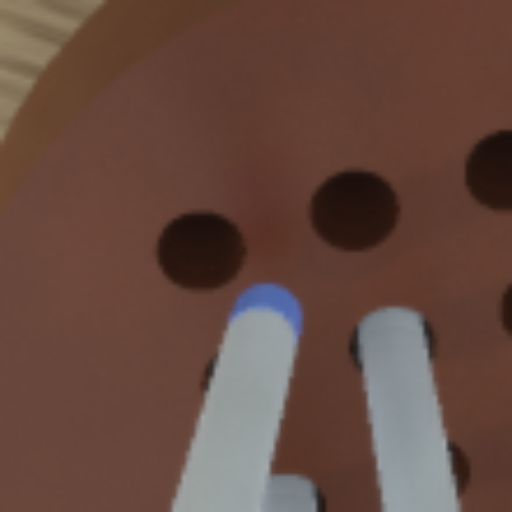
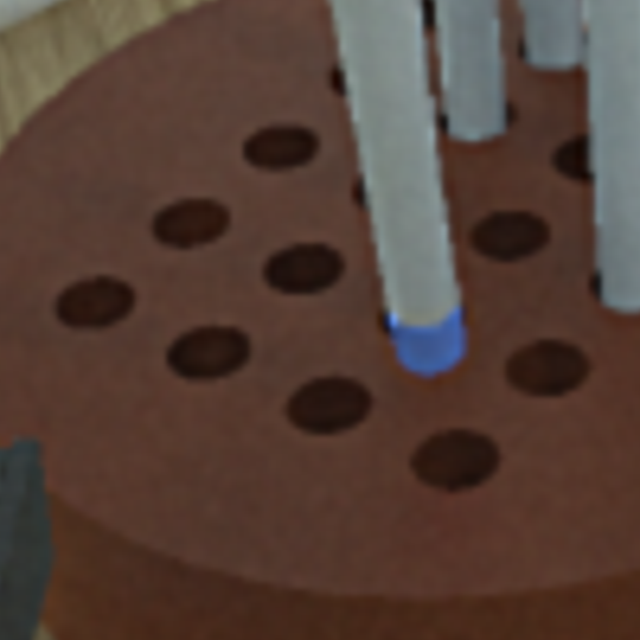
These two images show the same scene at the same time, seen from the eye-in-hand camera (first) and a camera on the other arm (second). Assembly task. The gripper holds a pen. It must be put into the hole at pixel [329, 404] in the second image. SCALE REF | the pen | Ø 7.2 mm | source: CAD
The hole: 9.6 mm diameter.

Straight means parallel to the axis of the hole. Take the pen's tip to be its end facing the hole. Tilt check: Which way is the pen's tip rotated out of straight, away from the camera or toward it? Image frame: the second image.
The tip is rotated 10° away from the camera.
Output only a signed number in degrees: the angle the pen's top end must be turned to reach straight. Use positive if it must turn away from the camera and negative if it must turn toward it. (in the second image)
10
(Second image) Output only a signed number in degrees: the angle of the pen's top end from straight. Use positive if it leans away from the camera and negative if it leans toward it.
-10
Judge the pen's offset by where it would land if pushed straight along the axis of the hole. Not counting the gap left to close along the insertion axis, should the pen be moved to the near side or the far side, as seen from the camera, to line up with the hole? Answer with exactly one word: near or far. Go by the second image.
far
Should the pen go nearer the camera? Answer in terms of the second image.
No
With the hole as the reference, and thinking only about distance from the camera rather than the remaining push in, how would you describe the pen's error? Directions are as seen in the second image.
Closer to the camera than the target
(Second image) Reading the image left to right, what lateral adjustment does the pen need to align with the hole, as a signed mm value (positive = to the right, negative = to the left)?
-11.6 mm
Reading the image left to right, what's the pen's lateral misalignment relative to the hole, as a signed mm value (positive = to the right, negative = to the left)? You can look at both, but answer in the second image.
+11.6 mm
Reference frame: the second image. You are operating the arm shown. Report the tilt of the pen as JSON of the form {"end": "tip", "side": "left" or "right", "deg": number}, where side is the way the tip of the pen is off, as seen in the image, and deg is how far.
{"end": "tip", "side": "right", "deg": 2}
